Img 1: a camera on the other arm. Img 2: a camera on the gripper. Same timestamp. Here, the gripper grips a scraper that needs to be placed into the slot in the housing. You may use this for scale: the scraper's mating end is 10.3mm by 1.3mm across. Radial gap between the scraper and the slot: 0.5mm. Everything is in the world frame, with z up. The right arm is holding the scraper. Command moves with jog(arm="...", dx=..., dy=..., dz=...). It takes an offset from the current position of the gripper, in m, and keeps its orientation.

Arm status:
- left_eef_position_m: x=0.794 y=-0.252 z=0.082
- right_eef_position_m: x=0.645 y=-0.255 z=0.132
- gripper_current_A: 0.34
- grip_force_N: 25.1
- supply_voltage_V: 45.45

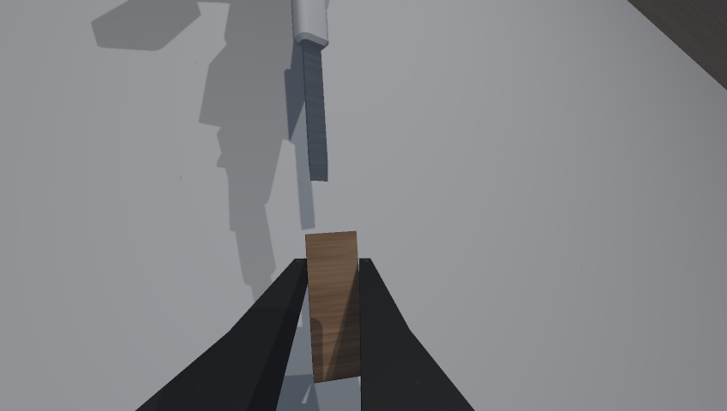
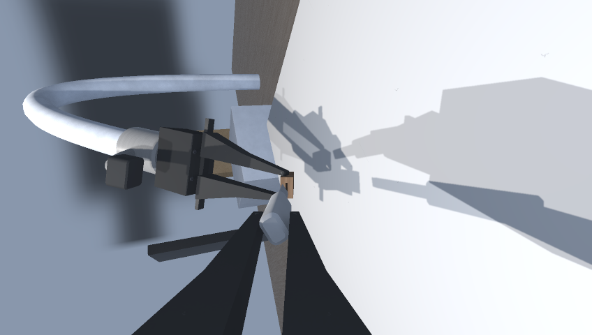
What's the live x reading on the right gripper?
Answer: 0.645
